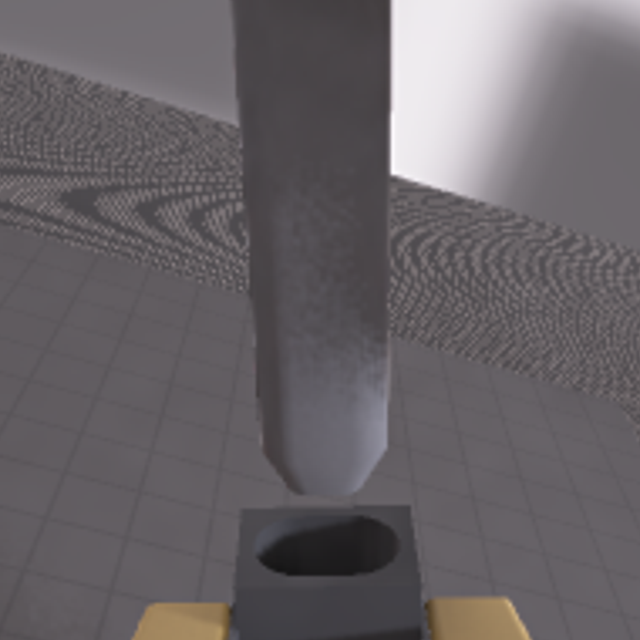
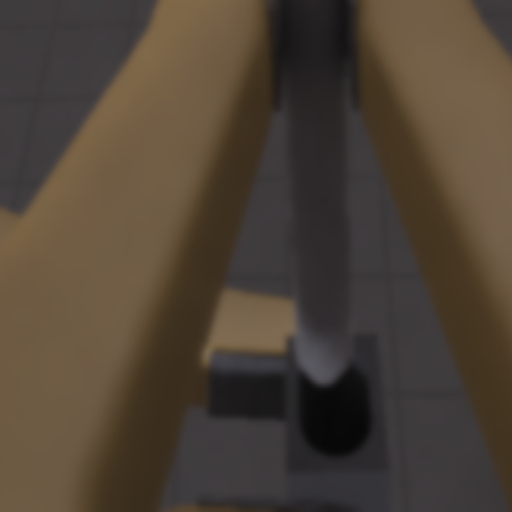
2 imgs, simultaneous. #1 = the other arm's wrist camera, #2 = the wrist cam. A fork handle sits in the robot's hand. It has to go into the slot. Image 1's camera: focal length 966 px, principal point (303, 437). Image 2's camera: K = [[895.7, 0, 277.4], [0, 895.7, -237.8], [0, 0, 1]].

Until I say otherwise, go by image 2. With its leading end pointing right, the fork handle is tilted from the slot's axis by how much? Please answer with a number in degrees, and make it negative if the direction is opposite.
-0.4
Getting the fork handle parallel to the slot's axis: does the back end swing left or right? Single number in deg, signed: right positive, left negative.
-0.4
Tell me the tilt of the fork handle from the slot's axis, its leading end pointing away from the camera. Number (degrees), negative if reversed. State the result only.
-0.2
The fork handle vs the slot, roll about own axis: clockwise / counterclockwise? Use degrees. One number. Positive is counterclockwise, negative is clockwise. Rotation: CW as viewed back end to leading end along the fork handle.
0.0
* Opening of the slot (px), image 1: (326, 544)
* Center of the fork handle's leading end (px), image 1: (324, 483)
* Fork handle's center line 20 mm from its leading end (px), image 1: (318, 262)
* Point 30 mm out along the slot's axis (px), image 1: (319, 225)
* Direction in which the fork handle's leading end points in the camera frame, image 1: [0.03, 0.86, 0.51]
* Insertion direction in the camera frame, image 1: [0.03, 0.85, 0.52]
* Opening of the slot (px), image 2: (334, 398)
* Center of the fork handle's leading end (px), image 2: (323, 356)
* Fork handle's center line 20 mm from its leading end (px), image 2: (319, 233)
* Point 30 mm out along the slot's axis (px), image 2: (327, 217)
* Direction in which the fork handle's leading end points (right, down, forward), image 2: [0.04, 0.93, 0.37]
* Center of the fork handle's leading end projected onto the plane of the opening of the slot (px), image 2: (325, 398)
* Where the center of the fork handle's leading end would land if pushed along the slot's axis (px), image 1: (326, 552)
